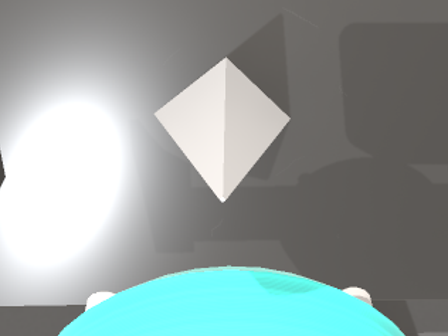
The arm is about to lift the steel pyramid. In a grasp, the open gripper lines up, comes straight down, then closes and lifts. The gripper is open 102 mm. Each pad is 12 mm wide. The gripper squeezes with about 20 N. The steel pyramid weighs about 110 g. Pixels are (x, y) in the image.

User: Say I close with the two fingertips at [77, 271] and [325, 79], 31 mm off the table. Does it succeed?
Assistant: Yes
